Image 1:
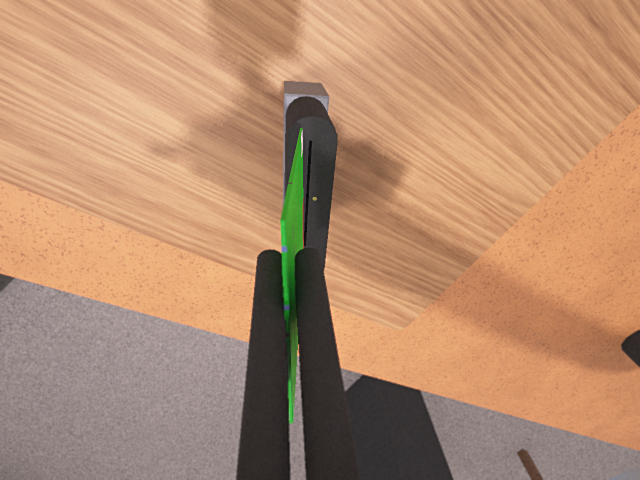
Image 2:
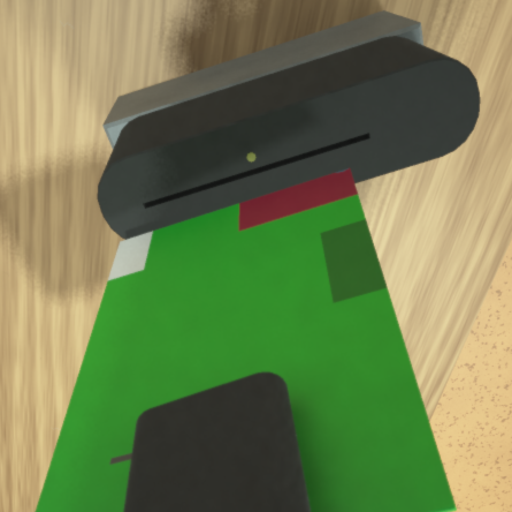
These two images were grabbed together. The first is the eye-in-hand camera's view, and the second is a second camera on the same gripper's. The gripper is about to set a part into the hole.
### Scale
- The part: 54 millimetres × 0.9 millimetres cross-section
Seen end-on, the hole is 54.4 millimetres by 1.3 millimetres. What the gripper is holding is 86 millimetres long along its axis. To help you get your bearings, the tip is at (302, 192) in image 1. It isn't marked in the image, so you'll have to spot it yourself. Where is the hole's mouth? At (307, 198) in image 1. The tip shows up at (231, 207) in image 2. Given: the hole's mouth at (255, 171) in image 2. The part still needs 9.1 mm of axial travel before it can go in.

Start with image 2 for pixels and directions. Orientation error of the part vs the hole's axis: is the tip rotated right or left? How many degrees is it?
Right, 4.9°
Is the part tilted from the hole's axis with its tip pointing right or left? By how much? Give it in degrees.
Right, 4.9°
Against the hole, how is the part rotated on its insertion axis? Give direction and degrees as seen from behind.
Anticlockwise 2.9°
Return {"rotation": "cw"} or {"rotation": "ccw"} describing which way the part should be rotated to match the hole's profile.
{"rotation": "cw"}
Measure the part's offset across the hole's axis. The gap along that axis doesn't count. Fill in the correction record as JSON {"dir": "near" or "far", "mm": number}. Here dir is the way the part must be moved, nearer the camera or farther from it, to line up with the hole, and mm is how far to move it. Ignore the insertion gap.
{"dir": "near", "mm": 4}
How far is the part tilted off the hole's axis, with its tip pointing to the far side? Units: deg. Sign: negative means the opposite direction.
-6.0
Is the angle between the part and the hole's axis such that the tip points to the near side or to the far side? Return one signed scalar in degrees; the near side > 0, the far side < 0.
6.0
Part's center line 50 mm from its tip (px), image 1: (296, 251)
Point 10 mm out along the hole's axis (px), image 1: (308, 208)
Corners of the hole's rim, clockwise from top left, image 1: (308, 142), (311, 142), (306, 244), (303, 244)
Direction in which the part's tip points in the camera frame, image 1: [-0.01, -0.48, 0.88]
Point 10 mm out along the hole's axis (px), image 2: (259, 185)
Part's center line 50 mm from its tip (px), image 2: (225, 354)
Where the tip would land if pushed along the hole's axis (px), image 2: (229, 193)
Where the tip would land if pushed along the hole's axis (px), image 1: (301, 183)
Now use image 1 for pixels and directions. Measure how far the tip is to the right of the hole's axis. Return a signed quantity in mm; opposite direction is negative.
-2
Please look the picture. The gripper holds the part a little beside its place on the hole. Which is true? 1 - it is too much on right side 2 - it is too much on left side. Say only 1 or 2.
2
